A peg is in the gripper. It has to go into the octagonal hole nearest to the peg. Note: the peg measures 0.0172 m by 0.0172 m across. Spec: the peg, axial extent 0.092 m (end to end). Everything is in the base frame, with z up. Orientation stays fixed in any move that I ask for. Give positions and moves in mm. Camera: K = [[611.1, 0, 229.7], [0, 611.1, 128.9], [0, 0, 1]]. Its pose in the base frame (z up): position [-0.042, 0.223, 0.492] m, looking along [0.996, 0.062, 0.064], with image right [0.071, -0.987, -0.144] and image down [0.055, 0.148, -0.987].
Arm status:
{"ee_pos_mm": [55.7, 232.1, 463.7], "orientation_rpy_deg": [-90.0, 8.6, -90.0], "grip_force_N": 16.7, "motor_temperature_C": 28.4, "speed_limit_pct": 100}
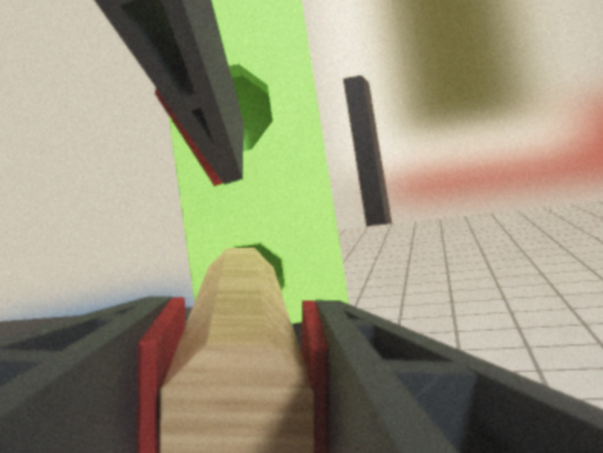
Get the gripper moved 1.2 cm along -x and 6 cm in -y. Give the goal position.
[43.7, 172.1, 463.7]
